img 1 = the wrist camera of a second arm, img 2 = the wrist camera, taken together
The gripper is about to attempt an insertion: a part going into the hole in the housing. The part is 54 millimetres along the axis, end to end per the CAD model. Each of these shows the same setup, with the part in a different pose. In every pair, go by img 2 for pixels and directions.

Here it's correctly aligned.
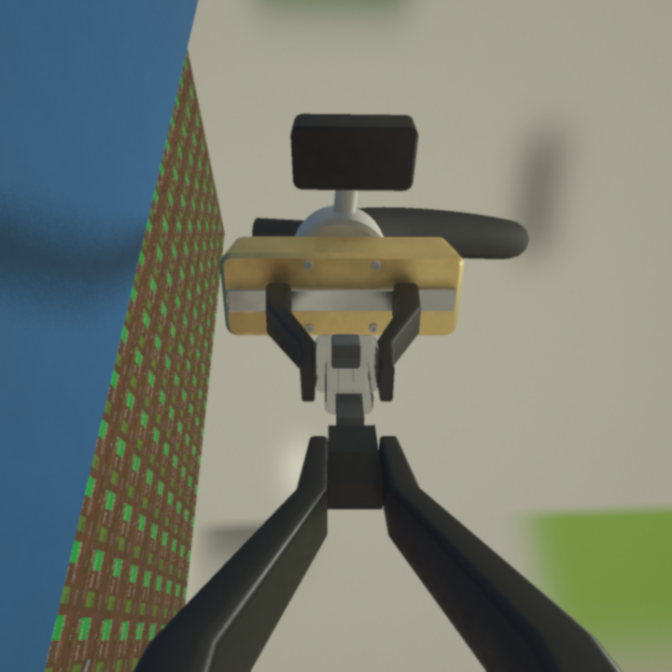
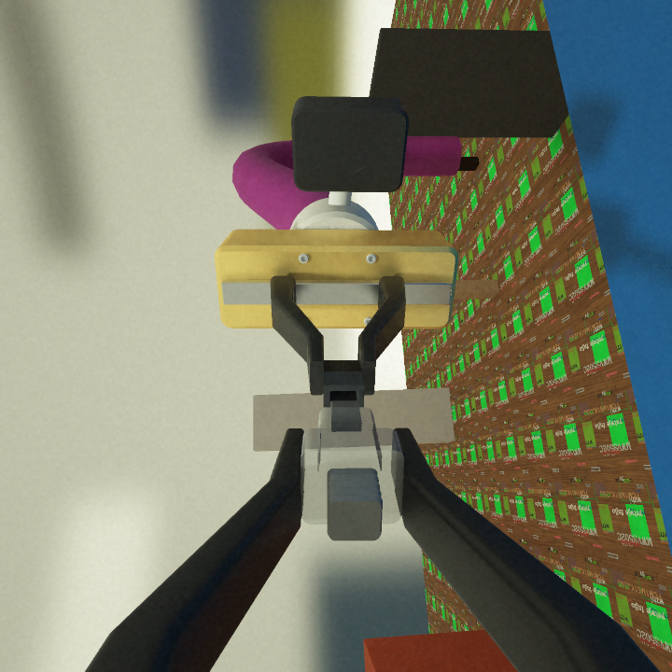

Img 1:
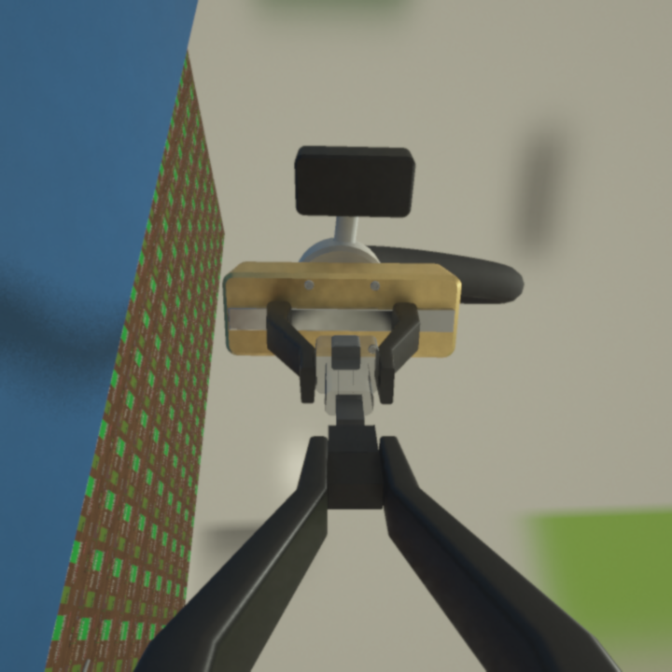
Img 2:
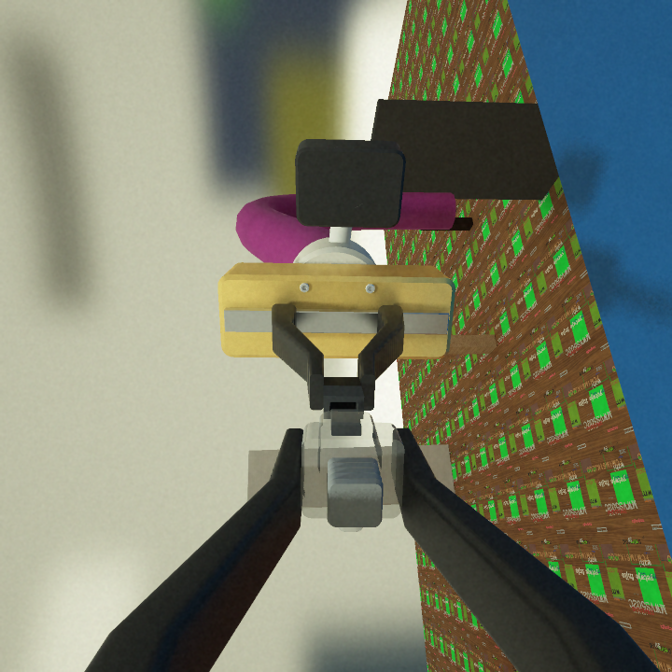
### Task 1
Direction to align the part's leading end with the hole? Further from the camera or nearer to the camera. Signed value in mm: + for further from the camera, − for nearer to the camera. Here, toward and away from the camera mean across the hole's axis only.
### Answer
0
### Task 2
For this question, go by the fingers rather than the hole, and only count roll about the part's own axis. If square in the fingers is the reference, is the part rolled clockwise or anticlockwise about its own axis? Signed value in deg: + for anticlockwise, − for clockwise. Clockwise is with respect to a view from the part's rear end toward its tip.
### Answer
-1
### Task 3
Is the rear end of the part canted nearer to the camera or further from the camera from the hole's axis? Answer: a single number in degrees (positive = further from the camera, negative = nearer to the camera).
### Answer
0
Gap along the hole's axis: 6 mm

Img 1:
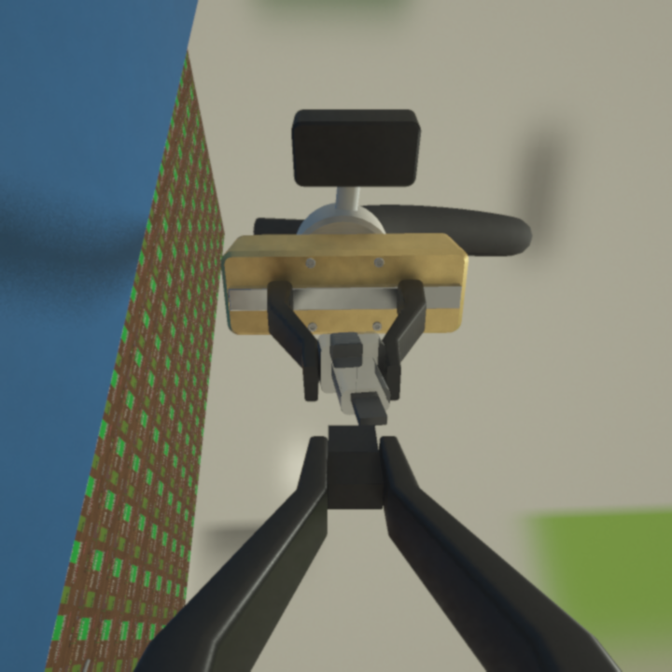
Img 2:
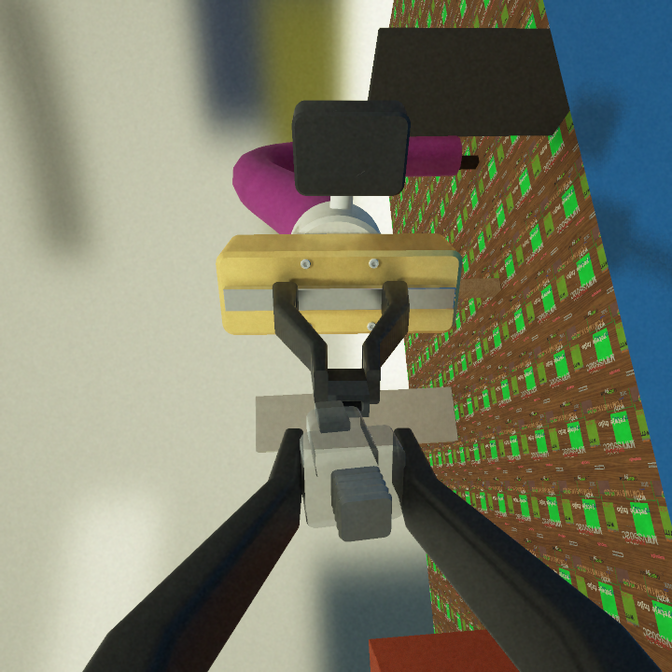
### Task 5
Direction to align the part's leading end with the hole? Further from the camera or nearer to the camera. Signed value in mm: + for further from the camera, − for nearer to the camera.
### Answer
3
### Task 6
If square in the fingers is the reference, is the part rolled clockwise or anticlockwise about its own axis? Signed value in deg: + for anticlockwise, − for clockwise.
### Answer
1
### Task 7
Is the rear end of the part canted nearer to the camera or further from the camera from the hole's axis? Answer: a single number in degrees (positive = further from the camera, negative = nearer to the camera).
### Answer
0
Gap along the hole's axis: 4 mm
